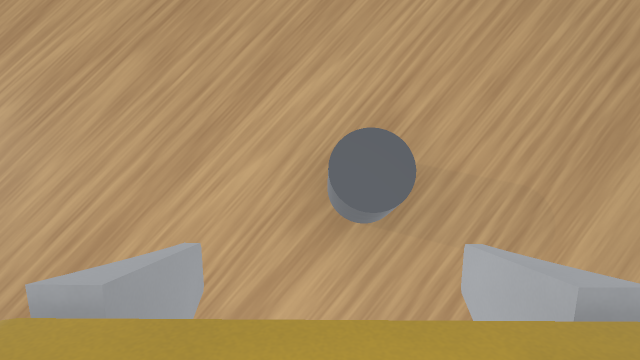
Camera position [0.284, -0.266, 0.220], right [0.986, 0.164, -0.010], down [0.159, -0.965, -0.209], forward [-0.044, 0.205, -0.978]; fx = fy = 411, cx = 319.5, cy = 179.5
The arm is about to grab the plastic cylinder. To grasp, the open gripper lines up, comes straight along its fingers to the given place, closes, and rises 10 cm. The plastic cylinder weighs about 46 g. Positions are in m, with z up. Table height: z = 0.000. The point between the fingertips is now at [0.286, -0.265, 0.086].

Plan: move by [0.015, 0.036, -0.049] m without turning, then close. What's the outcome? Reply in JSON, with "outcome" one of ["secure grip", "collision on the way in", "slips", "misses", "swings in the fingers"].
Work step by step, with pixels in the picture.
Open fingertips: [283, 191] and [467, 192]
Their height above the table: 0.037 m
Way in: clear.
The fingers overlap it by 0.009 m from their tips.
Width at the pads: 0.038 m
Once gripped, the pads press on it about 5° from head-on.
Weight: about 46 g
Center of mass: [367, 179]
The pads can hold that.
Answer: {"outcome": "secure grip"}

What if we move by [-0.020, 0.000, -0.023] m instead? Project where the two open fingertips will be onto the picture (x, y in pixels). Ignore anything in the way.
[168, 257] and [388, 258]

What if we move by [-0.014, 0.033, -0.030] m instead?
[207, 178] and [410, 179]
